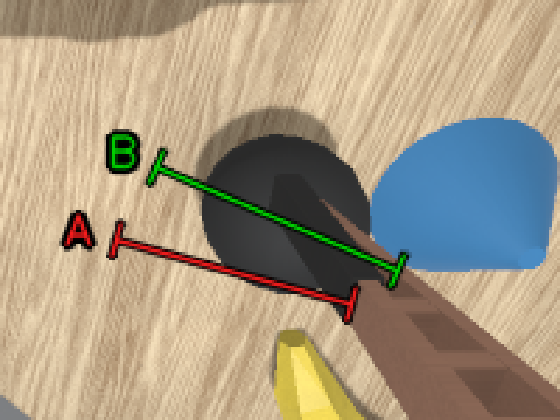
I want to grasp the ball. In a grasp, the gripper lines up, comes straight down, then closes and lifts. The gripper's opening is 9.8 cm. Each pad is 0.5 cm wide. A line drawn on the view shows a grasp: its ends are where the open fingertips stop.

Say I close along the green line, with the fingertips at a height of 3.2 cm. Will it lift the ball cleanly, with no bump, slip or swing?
Yes.
